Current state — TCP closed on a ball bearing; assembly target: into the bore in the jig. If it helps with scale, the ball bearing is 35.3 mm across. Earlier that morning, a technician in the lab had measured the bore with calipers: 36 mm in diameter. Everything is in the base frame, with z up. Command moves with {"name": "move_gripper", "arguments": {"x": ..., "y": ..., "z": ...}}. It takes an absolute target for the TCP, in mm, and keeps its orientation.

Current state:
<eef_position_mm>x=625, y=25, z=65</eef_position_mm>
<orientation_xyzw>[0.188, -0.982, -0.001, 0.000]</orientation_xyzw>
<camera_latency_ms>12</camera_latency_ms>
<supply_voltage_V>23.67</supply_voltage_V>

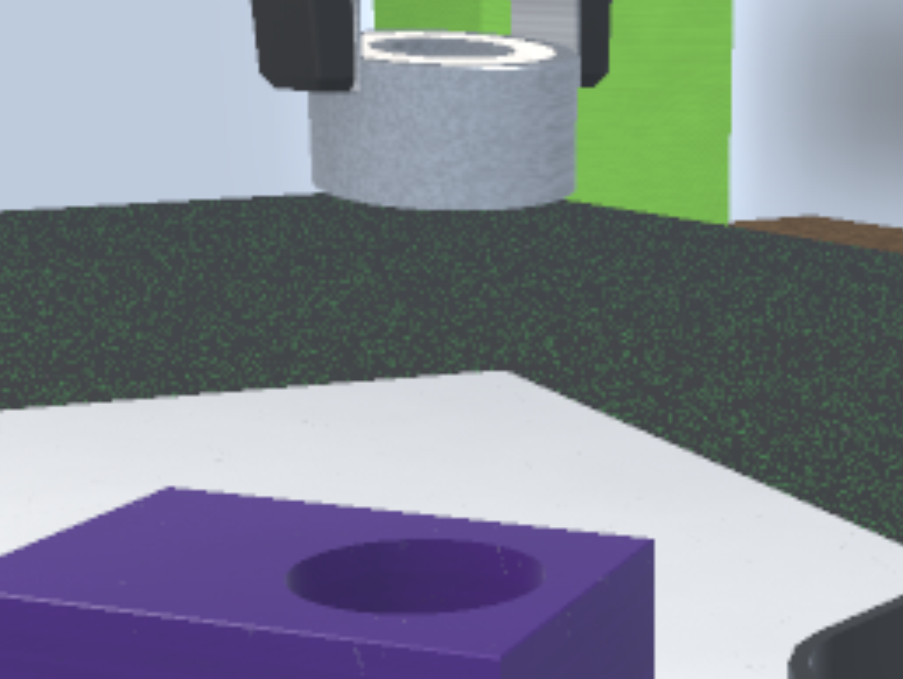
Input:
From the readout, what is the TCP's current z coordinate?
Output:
65
